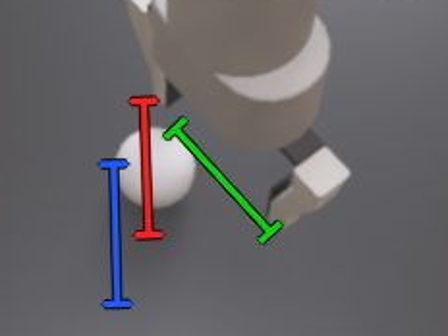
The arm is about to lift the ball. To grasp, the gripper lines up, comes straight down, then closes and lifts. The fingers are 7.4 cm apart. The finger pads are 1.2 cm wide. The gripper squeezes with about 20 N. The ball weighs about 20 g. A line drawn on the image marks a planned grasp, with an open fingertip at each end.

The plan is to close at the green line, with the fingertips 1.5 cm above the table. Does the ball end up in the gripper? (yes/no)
no
